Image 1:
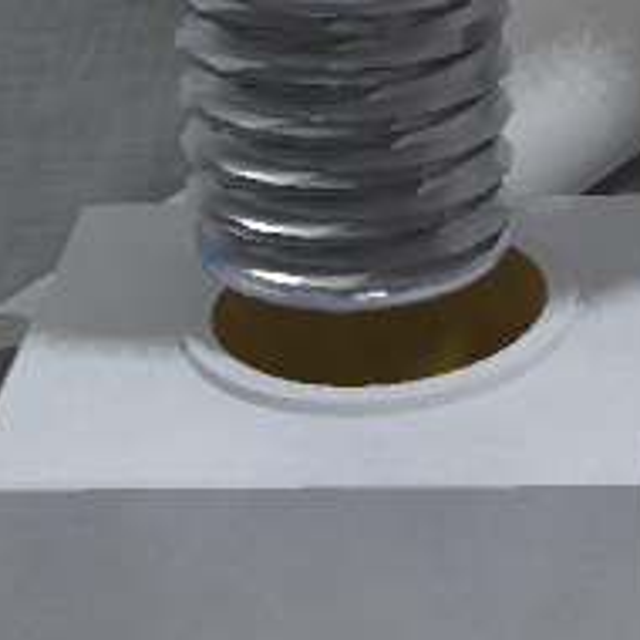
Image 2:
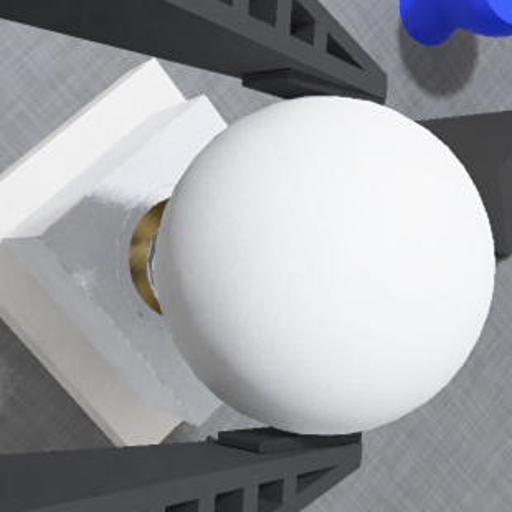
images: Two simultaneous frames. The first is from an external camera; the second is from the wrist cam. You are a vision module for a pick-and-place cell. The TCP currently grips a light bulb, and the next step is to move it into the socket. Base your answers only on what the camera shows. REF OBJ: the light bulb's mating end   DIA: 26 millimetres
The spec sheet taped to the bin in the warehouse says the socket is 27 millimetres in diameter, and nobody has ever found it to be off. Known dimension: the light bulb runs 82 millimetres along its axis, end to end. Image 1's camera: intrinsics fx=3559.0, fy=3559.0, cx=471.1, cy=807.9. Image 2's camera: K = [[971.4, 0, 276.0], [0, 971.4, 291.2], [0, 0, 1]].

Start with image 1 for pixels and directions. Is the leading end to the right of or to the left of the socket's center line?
Left
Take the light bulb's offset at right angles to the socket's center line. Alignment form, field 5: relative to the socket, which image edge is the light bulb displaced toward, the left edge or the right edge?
Left edge
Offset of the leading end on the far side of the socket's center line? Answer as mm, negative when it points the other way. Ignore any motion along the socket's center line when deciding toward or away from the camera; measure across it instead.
0.3
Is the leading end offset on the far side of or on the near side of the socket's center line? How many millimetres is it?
0.3 mm to the far side
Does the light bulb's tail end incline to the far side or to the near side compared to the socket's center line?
Far side
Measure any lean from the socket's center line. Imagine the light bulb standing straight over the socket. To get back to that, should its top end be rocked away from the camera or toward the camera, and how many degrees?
Toward the camera, 2.6 degrees.
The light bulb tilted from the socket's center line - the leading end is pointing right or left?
Left
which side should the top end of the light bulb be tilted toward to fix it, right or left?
left
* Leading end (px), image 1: (352, 246)
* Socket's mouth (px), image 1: (379, 303)
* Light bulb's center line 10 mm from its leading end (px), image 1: (347, 127)
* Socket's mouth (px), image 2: (190, 258)
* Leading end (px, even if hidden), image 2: (204, 264)
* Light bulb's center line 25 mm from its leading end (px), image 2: (248, 265)
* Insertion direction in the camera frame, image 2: [-0.46, -0.03, 0.89]
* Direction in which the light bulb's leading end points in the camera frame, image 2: [-0.38, -0.03, 0.92]
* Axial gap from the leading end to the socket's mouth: 5.0 mm
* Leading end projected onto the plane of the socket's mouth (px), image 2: (195, 264)
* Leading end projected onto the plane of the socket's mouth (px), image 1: (358, 303)
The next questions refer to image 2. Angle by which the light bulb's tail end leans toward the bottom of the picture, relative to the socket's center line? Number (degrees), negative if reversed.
-0.2
